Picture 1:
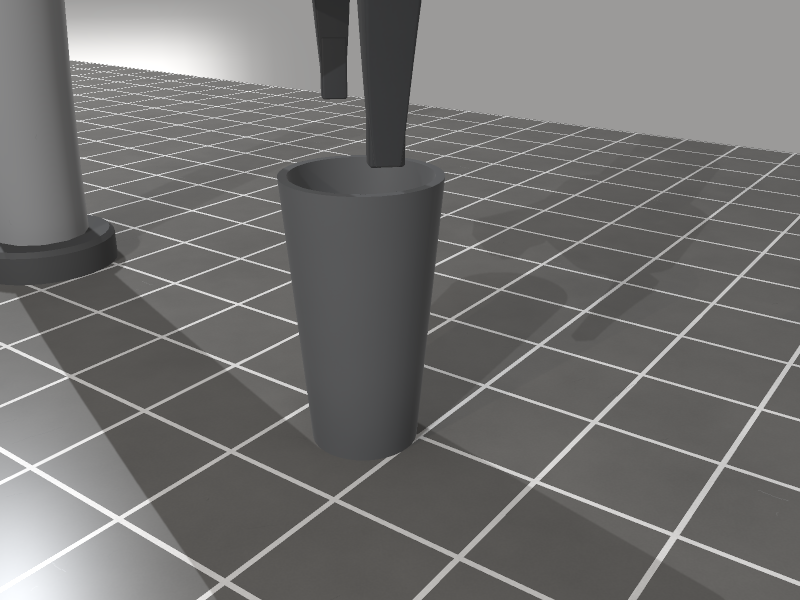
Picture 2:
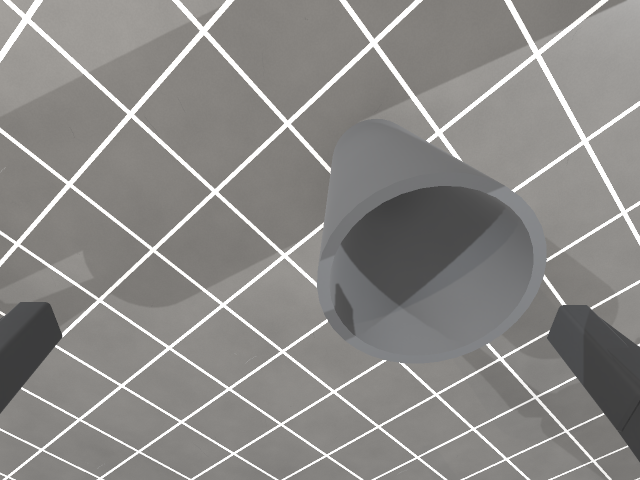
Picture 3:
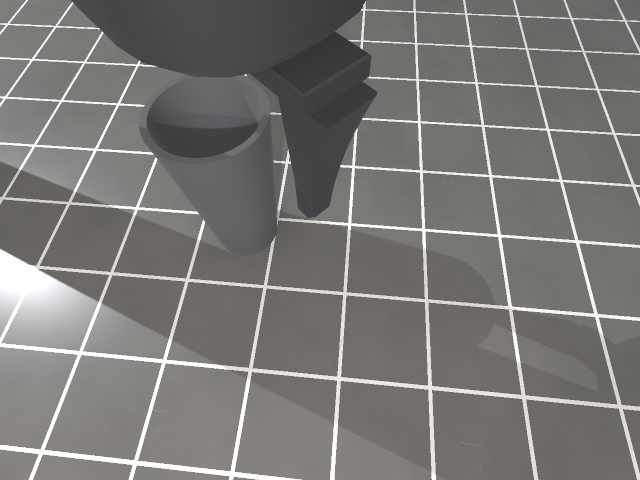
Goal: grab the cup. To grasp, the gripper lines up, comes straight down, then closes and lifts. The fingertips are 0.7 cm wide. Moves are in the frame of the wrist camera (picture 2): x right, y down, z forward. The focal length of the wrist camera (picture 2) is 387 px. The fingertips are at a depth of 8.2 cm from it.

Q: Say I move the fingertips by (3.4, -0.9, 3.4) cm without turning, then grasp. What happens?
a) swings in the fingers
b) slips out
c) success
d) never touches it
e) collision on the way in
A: c

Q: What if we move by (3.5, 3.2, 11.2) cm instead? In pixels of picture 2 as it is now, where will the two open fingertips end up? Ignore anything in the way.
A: (280, 337) and (488, 338)

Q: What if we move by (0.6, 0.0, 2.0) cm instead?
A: (133, 303) and (529, 305)

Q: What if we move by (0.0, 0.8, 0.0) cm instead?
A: (58, 356) and (551, 357)
